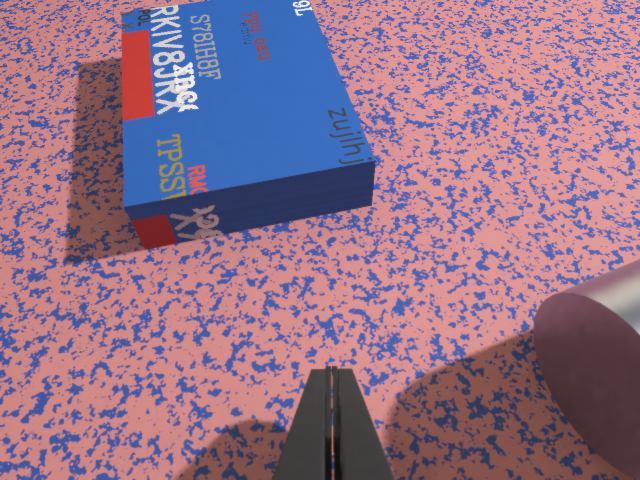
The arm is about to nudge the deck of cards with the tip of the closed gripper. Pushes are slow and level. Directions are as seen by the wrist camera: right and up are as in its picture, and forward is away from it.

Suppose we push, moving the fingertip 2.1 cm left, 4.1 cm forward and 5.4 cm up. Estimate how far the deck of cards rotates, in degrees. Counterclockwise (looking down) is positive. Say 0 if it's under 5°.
0
